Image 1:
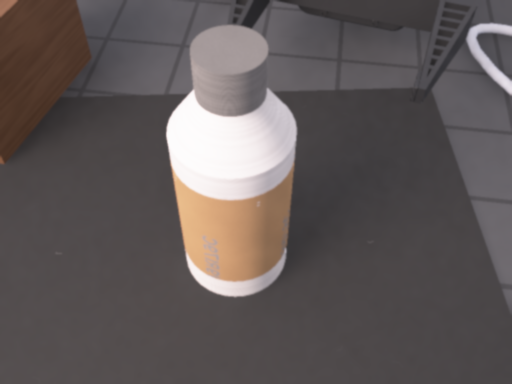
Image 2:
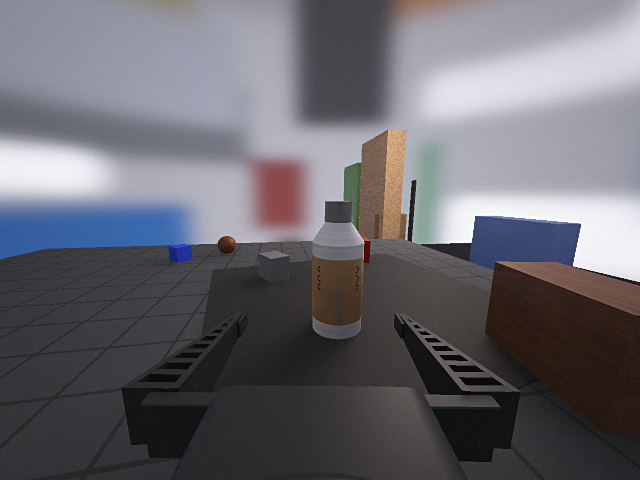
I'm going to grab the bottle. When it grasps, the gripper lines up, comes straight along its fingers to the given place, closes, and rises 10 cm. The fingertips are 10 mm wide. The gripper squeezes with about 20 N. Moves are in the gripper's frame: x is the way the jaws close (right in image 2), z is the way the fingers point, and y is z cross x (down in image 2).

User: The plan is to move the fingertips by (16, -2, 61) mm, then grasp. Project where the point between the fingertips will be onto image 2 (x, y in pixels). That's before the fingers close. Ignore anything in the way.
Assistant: (337, 283)

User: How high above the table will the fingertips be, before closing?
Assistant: 59 mm

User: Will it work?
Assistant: No

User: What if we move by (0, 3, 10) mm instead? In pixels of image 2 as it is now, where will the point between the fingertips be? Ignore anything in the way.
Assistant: (320, 316)

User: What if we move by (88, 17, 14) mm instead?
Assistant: (436, 331)

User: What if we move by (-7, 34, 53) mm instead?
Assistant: (312, 323)

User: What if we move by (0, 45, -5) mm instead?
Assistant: (320, 382)
